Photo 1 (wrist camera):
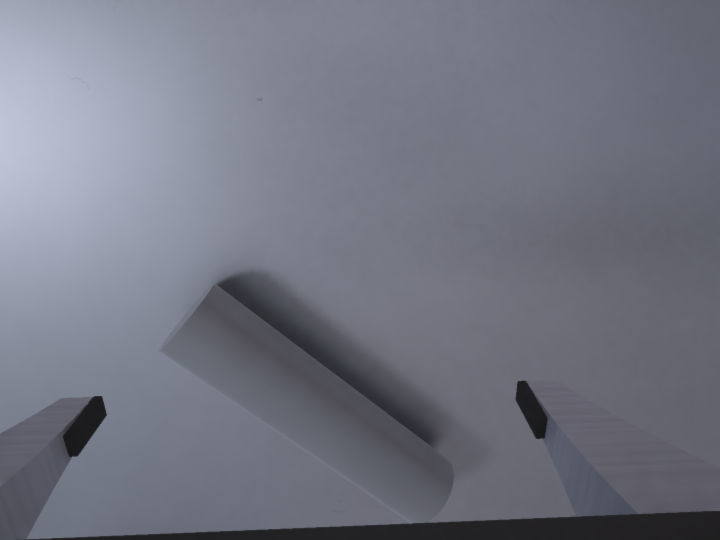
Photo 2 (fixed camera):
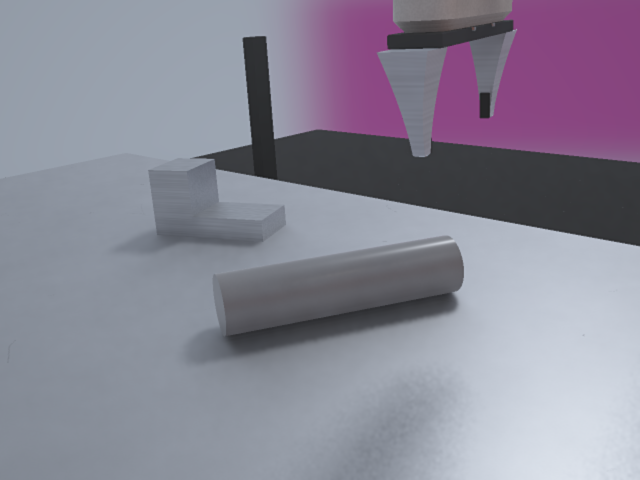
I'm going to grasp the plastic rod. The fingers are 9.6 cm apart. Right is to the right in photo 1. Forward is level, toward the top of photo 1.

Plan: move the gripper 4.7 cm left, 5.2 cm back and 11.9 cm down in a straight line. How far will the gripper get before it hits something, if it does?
About 13.0 cm
